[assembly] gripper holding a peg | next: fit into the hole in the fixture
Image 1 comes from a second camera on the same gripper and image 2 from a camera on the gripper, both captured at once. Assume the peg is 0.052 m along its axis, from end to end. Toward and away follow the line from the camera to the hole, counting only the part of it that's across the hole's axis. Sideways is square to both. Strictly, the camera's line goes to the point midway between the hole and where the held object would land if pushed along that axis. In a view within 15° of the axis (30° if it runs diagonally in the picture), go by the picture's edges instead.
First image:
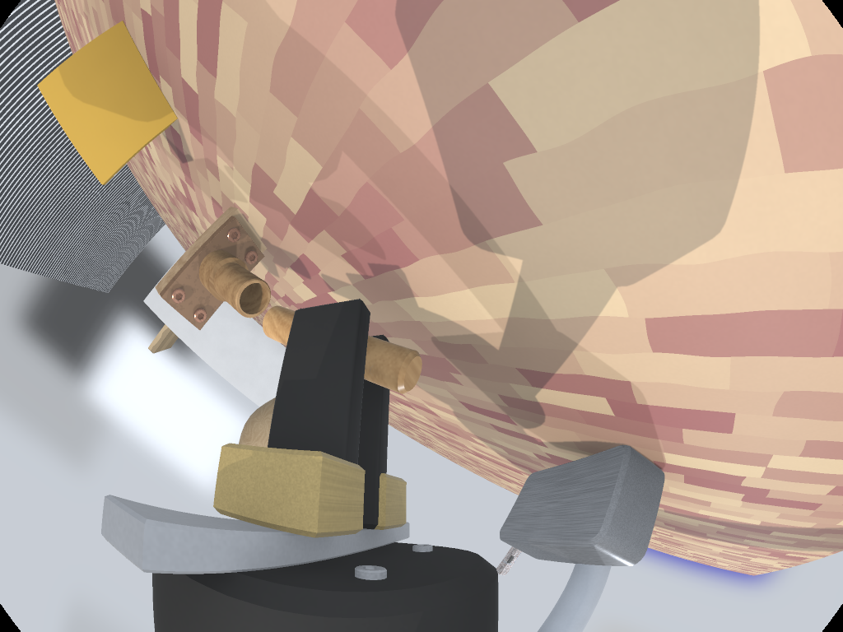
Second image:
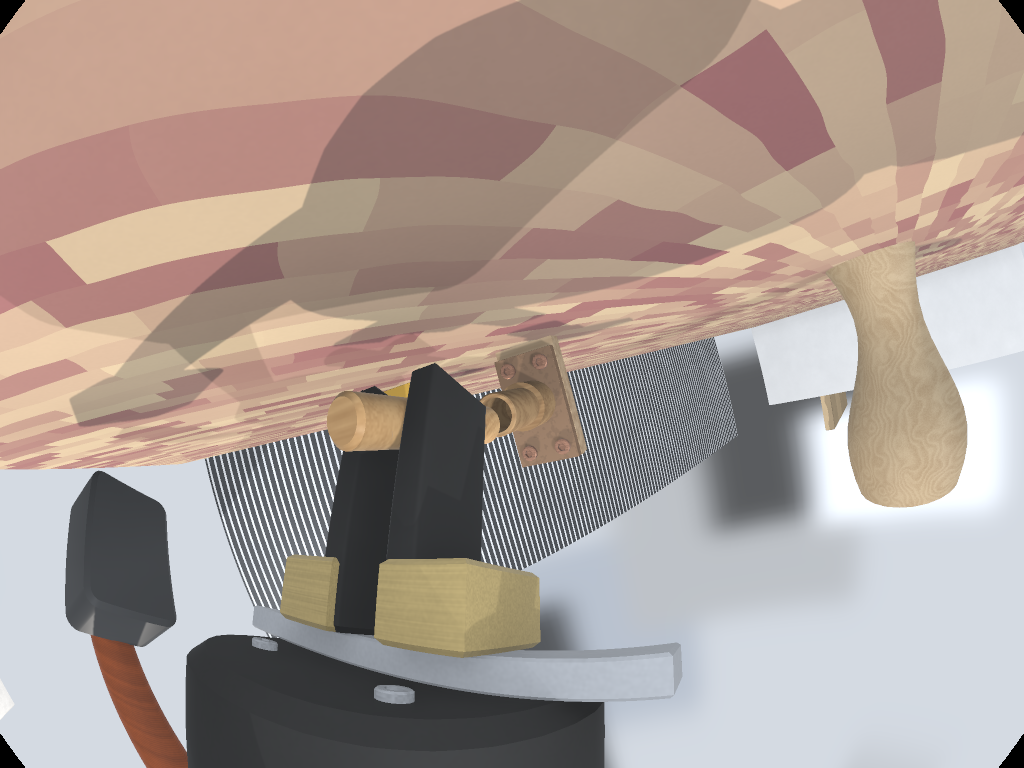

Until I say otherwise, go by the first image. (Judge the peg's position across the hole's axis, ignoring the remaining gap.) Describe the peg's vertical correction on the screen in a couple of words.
Move it up
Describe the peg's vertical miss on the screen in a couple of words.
Too far down
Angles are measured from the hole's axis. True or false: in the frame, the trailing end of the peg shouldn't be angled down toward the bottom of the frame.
False
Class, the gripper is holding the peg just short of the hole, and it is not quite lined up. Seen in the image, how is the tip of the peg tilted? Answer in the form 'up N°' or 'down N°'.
down 10°
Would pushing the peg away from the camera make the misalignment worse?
Yes
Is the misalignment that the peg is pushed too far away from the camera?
Yes
